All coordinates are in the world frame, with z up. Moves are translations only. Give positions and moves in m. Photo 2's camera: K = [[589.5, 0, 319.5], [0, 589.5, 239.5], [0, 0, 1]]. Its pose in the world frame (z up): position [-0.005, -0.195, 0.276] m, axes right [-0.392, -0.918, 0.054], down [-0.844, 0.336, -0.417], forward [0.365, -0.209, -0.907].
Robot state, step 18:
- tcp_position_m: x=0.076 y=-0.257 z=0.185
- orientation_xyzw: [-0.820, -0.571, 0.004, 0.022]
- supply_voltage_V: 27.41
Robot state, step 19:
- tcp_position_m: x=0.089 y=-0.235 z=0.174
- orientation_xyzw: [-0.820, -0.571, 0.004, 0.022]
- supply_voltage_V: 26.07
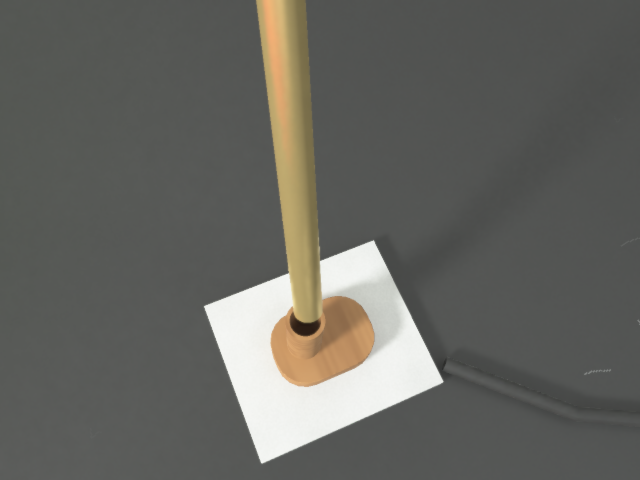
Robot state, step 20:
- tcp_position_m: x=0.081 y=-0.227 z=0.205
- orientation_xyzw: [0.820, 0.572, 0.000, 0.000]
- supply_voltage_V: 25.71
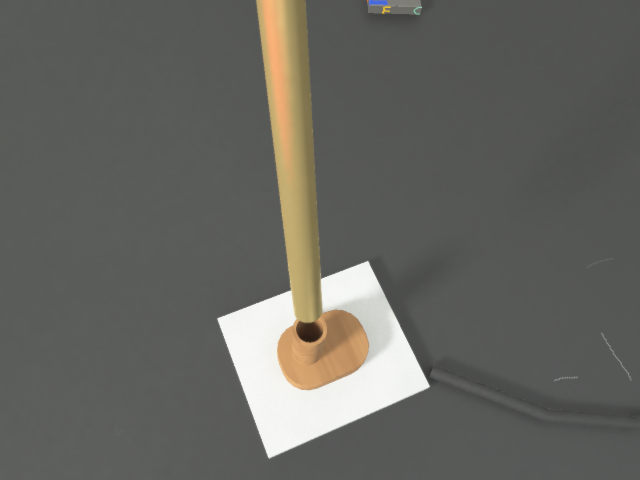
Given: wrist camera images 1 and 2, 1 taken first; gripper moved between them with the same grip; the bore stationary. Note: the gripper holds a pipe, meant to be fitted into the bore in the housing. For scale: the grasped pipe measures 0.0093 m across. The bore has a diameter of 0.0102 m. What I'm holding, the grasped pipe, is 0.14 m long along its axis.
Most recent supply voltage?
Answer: 25.71 V
